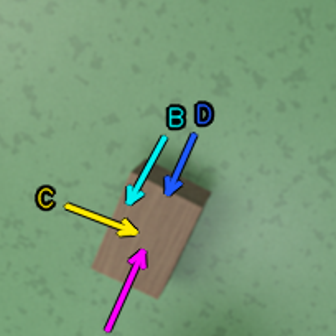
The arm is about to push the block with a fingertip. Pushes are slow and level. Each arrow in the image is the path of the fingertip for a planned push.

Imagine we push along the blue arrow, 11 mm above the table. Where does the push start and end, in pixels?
From (193, 135) to (168, 192)

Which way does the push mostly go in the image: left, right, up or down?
down

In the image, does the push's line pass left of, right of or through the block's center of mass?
Through it

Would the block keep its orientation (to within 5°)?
Yes.
